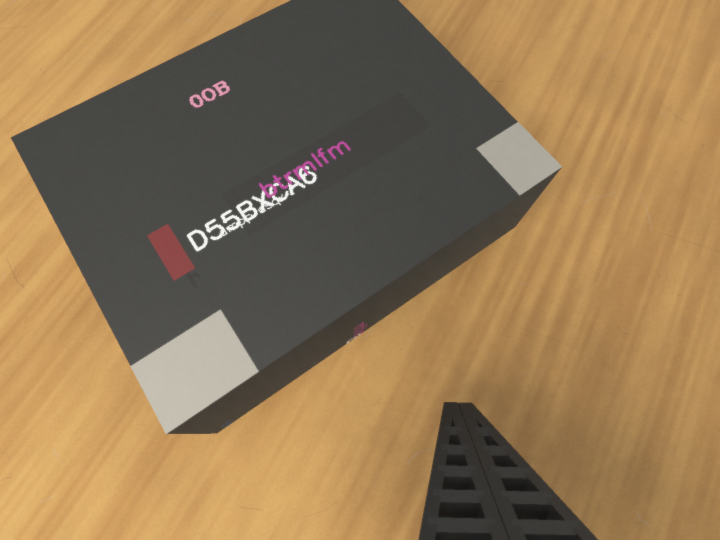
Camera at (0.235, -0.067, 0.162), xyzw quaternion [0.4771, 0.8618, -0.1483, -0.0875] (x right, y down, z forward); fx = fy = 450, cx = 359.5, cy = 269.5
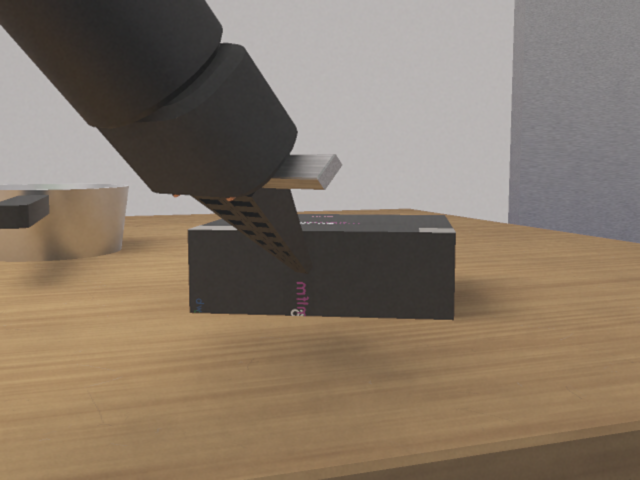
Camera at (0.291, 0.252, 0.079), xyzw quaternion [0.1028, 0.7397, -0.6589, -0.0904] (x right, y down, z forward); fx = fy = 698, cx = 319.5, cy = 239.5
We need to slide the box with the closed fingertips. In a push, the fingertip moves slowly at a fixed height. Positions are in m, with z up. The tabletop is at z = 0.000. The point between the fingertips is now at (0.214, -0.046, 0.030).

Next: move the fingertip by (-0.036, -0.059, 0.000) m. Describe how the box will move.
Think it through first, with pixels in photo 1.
The push goes from (457, 408) to (348, 212).
In photo 1, it goes mostly up.
The center of mass is at (293, 187). Projected to the push's height, it's at (290, 175).
The push's line passes right of the center of mass.
Pushing up, right of the center of mass, turns it counterclockwise.
Answer: It slides, and turns counterclockwise by about 5° (seen from above).

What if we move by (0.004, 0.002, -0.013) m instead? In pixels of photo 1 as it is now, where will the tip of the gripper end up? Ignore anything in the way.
(446, 424)
